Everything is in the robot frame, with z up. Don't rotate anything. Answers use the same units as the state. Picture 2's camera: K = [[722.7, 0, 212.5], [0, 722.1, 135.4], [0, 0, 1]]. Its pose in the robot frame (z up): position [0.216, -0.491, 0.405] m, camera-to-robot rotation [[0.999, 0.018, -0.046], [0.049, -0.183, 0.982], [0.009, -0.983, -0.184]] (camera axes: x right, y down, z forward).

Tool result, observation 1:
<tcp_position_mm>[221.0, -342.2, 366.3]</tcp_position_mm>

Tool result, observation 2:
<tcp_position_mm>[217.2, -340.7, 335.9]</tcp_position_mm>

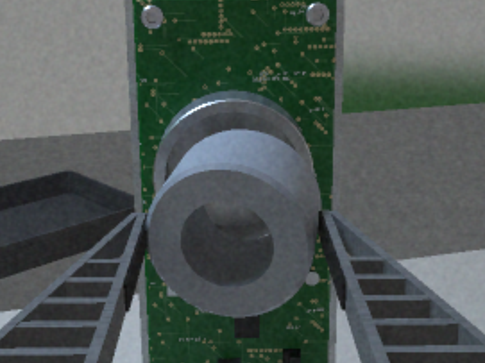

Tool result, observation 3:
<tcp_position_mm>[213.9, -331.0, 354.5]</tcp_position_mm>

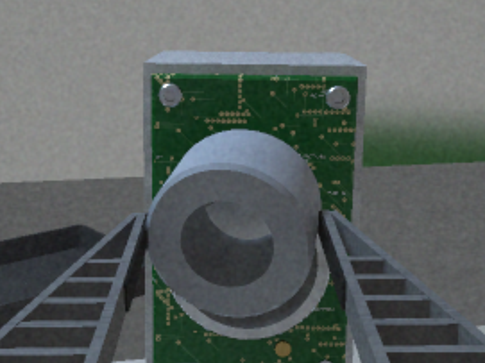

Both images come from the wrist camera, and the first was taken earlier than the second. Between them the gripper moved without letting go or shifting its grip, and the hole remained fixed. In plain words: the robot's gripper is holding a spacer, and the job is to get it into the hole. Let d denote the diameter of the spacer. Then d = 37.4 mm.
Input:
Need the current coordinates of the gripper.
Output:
[213.9, -331.0, 354.5]

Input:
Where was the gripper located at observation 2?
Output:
[217.2, -340.7, 335.9]
